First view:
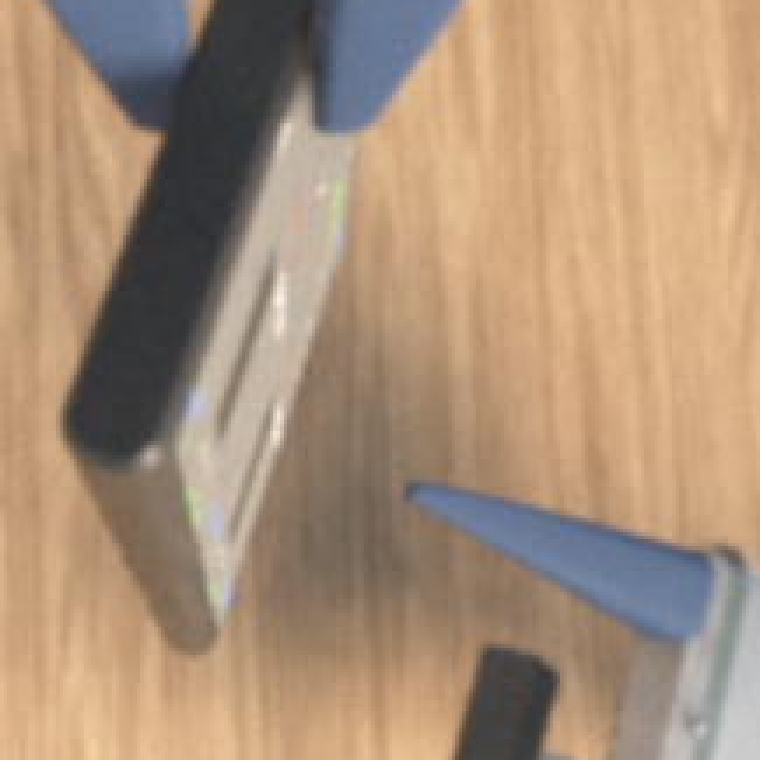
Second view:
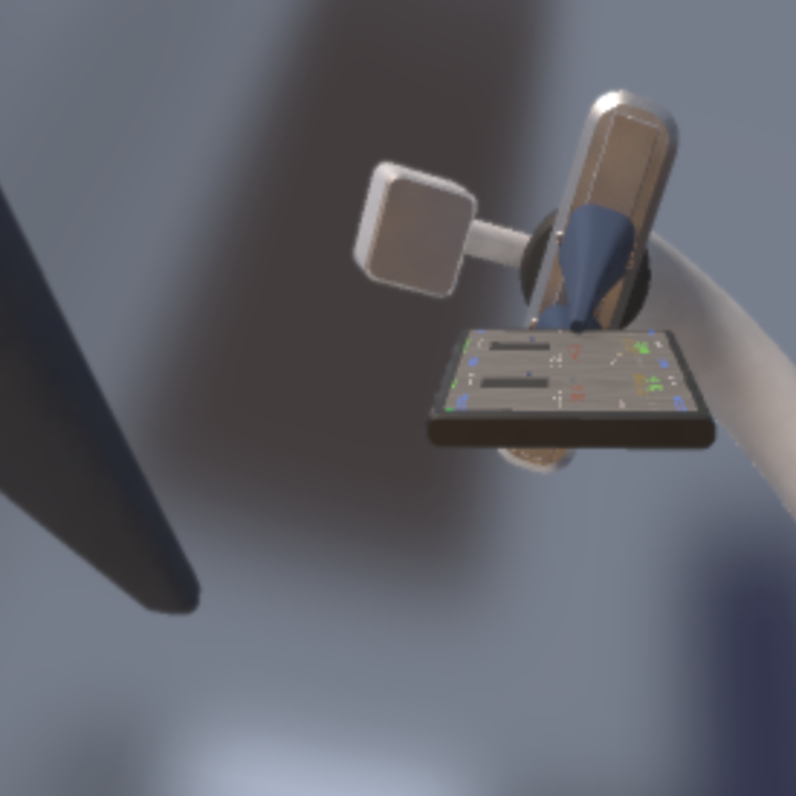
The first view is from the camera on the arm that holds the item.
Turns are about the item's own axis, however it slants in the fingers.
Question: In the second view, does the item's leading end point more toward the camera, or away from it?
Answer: toward
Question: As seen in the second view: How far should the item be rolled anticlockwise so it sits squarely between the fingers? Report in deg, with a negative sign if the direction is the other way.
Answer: -17.6
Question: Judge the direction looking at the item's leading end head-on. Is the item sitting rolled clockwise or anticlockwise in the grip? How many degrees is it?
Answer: 17.6 degrees anticlockwise
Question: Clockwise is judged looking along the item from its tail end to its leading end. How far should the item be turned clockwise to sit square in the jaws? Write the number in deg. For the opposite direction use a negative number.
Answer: -17.6
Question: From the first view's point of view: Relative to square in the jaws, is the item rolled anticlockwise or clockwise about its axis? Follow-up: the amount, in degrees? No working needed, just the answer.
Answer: 17.6 degrees clockwise
